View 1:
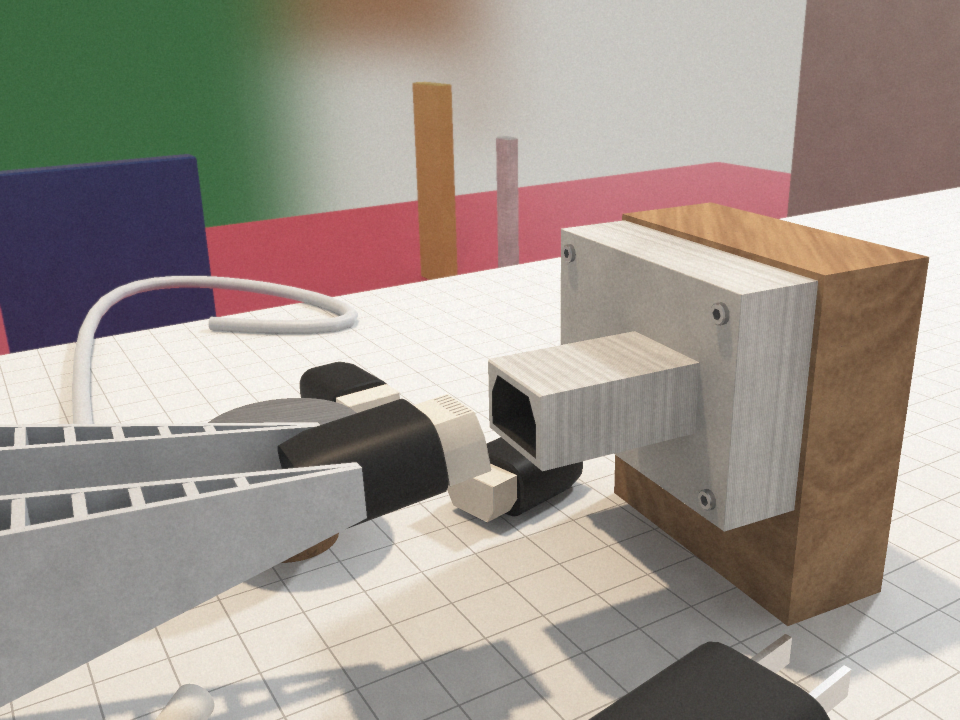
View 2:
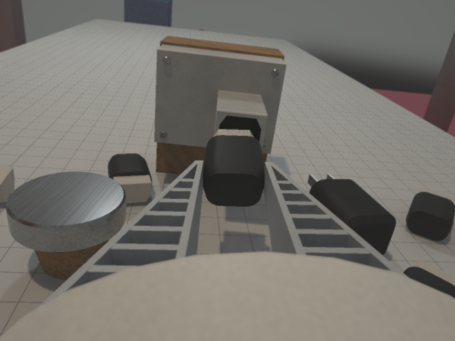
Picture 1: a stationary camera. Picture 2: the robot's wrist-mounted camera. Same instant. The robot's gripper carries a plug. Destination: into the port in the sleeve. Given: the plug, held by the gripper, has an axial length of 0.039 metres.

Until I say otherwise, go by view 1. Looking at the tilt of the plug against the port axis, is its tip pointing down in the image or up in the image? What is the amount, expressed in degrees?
up, 7°
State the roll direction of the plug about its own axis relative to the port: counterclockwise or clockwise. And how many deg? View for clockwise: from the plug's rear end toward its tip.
counterclockwise, 5°
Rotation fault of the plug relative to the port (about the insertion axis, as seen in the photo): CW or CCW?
CCW
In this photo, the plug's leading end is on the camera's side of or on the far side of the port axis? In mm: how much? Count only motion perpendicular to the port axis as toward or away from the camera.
far side, 4.0 mm
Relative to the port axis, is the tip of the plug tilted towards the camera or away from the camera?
towards
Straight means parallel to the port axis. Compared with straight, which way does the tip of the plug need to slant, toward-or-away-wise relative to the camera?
Away from the camera
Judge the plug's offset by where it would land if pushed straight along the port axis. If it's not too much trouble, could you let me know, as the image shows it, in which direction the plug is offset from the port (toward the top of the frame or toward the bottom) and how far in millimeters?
Toward the bottom of the frame, 1.2 mm
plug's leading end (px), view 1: [466, 428]
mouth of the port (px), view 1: [513, 413]
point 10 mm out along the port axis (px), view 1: [471, 422]
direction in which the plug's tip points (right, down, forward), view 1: [0.89, -0.28, 0.35]
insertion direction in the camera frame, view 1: [0.90, -0.17, 0.40]
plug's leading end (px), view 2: [233, 141]
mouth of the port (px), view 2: [240, 129]
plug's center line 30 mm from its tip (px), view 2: [233, 177]
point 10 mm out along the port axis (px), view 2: [240, 136]
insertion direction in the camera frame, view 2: [0.00, -0.44, 0.90]
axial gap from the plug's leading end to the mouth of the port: 9.8 mm
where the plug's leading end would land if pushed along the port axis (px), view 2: [233, 134]
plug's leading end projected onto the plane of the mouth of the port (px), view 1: [506, 420]
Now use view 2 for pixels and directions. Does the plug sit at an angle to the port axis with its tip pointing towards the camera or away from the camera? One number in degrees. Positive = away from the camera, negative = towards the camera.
-7
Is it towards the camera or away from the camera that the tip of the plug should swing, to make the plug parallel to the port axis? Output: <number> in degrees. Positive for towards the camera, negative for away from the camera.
-7
